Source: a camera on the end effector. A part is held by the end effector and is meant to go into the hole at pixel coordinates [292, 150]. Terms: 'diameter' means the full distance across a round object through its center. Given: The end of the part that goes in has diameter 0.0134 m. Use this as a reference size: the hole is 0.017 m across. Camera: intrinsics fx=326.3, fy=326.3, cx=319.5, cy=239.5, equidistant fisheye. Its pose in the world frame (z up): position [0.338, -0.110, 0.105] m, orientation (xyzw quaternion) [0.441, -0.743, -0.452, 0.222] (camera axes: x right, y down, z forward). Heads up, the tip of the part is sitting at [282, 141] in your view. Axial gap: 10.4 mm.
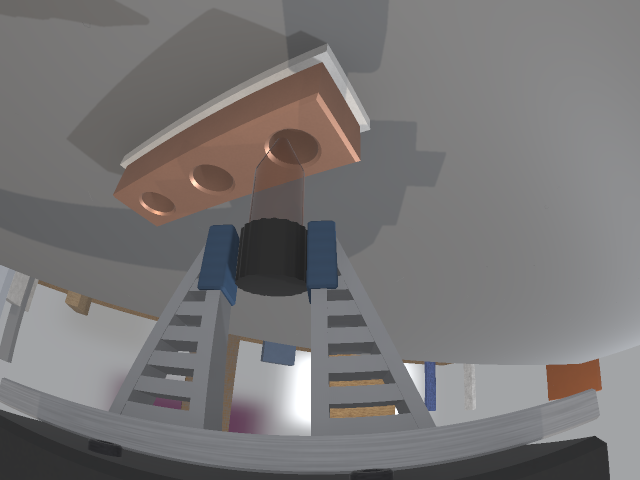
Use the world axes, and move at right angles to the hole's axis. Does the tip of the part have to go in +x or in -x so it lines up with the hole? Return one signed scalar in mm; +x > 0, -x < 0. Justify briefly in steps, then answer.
Move right ≈ 3.6 mm, along [-0.68, -0.73, 0.00]
Move away from the camera ≈ 13.3 mm, along [-0.73, 0.68, 0.00]
x: 3.6 × -0.68 + 13.3 × -0.73 = -12.2 mm
Answer: -12.2
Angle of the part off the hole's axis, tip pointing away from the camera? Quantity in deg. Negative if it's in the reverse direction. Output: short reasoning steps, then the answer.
Tip at [282, 141]
30 mm back along its center line: [275, 234]
If it were straight, that would be at [265, 230]
The difference has a component of 3.2 px away from the camera
At about 2.1 px/mm, that's 3.2 / 2.1 = 1.5 mm
Its rear end leans asin(1.5 / 30) = 3° that way, so its tip points toward the camera
Answer: -3
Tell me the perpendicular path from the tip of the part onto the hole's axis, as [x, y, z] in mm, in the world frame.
[-12.2, 6.4, 0.0]
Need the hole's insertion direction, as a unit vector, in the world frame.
[0.00, 0.00, -1.00]
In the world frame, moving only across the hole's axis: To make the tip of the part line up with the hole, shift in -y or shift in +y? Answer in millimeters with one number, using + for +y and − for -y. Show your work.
Move right ≈ 3.6 mm, along [-0.68, -0.73, 0.00]
Move away from the camera ≈ 13.3 mm, along [-0.73, 0.68, 0.00]
y: 3.6 × -0.73 + 13.3 × 0.68 = 6.4 mm
Answer: 6.4
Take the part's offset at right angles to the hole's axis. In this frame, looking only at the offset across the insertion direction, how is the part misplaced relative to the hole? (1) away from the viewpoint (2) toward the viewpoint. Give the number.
2
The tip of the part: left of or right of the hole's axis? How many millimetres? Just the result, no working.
3.6 mm left
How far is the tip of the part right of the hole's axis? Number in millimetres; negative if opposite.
-3.6
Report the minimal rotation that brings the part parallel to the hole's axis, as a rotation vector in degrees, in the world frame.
[-1, 5, 0]
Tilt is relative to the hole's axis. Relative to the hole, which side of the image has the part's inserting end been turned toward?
Left
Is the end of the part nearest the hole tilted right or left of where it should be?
left
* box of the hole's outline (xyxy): [268, 131, 317, 166]
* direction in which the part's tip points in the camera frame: [0.00, -0.90, 0.43]
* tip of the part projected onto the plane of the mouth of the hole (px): [287, 118]
